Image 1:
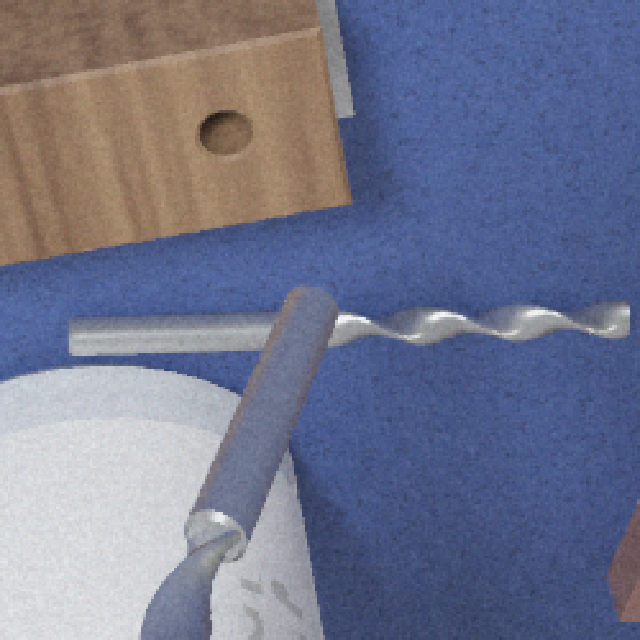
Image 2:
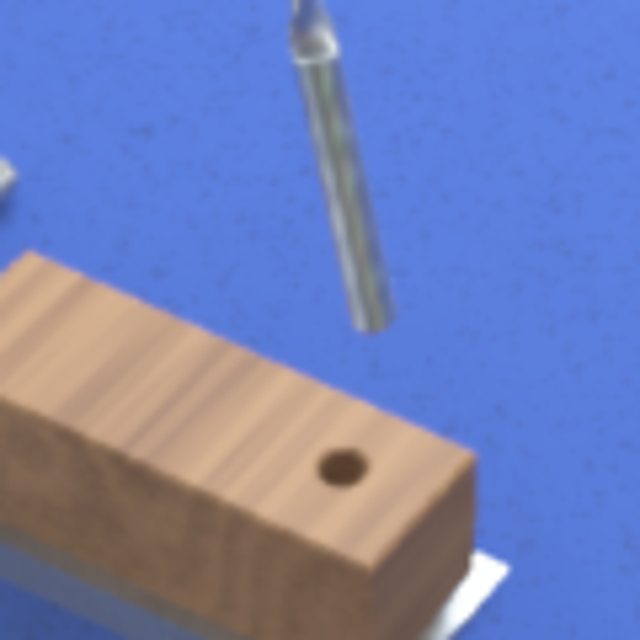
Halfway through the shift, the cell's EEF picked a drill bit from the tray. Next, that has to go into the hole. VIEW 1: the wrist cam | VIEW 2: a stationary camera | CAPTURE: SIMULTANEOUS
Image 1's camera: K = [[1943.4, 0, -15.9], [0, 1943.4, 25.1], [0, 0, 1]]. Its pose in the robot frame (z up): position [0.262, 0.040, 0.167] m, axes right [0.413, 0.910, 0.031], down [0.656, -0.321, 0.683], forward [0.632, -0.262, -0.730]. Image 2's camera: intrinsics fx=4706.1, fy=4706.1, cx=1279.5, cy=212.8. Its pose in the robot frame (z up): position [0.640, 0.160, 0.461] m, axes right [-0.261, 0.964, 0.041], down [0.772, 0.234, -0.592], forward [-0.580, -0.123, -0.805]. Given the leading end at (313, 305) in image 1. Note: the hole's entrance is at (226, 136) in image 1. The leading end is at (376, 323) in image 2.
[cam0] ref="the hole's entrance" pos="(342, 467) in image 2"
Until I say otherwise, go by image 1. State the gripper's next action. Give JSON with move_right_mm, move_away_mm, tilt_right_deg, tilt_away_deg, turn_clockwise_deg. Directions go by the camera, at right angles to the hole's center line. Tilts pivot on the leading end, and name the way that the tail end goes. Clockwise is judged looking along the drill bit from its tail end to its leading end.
{"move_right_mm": -5.0, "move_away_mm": -1.5, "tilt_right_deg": 19, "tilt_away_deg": 8, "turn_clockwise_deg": 0}
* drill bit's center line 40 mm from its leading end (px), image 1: (177, 626)
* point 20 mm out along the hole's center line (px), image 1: (246, 264)
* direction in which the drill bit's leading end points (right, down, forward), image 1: [0.37, -0.43, 0.83]
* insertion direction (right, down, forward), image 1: [0.02, -0.51, 0.86]
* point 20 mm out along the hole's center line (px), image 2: (343, 332)
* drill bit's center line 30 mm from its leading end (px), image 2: (316, 59)
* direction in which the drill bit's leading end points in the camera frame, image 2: [0.11, 0.89, 0.45]
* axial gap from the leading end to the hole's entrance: 25.1 mm
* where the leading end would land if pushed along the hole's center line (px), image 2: (373, 494)
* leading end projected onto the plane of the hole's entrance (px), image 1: (280, 140)
